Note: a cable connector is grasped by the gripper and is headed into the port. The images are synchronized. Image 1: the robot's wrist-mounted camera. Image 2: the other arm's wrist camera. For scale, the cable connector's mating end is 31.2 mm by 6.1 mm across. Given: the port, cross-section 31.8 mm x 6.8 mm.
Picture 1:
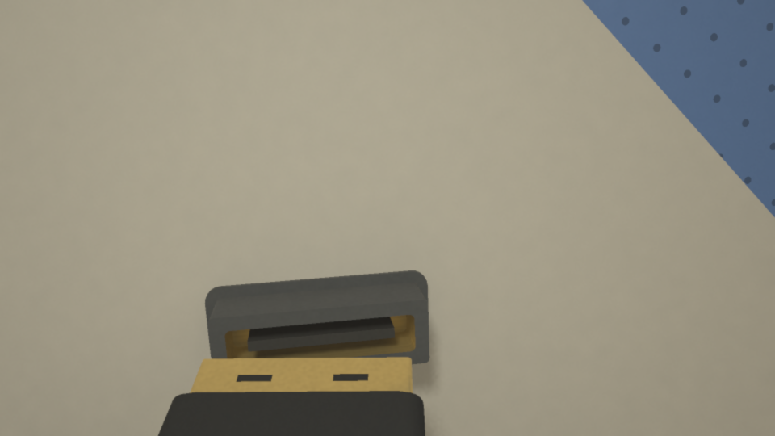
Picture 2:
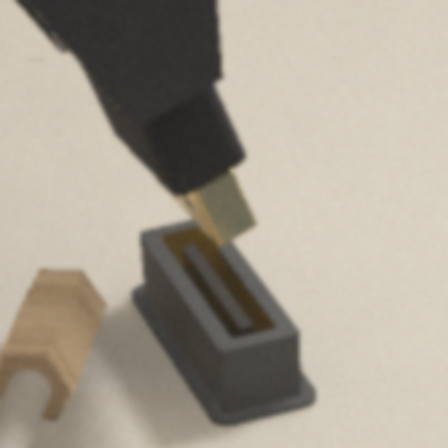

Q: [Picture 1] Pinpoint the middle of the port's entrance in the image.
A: x=322, y=341
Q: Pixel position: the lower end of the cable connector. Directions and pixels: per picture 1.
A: x=308, y=372
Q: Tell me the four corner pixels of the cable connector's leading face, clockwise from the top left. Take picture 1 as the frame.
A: x=201, y=357, x=411, y=356, x=411, y=386, x=208, y=387
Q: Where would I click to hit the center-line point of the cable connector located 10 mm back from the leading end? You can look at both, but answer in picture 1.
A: x=299, y=425
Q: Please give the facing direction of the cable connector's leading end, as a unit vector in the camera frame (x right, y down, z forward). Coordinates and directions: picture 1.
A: [0.02, -0.50, 0.86]
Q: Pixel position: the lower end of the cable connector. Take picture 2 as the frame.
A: x=205, y=202
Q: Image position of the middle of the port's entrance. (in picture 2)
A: x=216, y=280
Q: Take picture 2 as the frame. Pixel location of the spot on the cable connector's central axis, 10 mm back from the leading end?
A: x=176, y=140
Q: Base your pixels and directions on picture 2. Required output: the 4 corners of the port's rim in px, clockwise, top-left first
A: x=158, y=235, x=202, y=225, x=278, y=328, x=232, y=339
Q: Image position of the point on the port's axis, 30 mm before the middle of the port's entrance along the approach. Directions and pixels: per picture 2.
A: x=203, y=82
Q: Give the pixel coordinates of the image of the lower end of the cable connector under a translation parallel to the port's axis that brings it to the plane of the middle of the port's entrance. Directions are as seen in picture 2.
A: x=210, y=272
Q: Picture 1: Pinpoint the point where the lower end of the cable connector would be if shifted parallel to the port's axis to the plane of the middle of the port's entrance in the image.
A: x=307, y=343
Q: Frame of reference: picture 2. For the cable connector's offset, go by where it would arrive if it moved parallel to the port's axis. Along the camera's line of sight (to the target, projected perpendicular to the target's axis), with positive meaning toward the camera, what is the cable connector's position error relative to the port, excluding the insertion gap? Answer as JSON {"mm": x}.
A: {"mm": -2.4}
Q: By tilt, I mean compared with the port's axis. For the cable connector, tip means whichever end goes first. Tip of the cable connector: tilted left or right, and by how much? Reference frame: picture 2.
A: Right by 20°
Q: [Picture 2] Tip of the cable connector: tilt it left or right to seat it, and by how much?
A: Left by 20°
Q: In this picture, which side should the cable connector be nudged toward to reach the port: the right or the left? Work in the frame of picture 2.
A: It should be nudged toward the right.
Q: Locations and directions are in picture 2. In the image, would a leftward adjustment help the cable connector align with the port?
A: No
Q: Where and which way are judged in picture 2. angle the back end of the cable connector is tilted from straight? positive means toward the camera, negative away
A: -3°
